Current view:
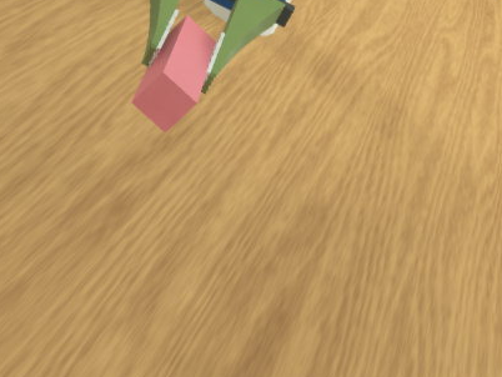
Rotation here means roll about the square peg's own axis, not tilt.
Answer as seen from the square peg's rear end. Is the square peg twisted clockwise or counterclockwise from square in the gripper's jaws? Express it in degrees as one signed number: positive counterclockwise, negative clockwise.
18
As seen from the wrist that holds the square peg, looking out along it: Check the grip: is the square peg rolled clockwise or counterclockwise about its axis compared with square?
Counterclockwise
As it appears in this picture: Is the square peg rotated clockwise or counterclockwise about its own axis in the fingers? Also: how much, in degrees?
18 degrees clockwise
